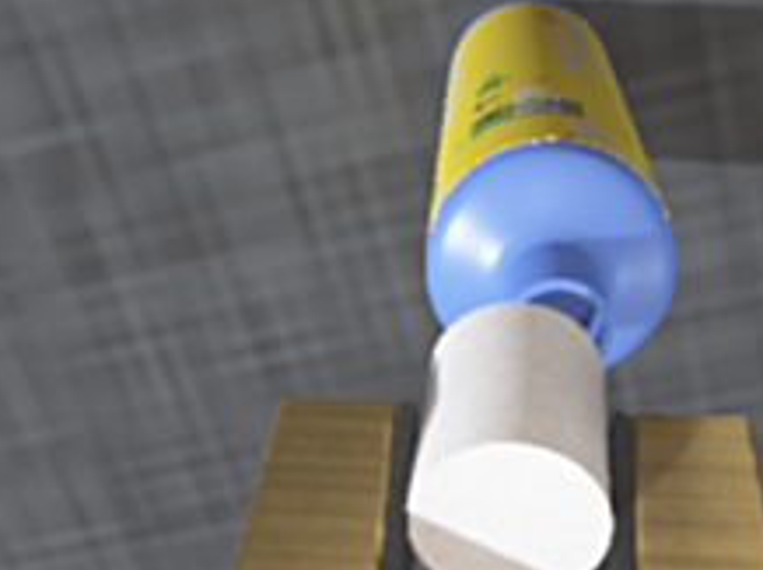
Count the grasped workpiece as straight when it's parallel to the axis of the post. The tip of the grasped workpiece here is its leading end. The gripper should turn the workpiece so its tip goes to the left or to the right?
So the tip goes to the left.
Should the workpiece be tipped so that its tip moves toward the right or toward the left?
Its tip should move toward the left.
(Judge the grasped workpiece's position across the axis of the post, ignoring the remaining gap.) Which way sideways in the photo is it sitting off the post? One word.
left
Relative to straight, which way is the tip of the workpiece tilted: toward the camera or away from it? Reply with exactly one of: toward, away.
toward
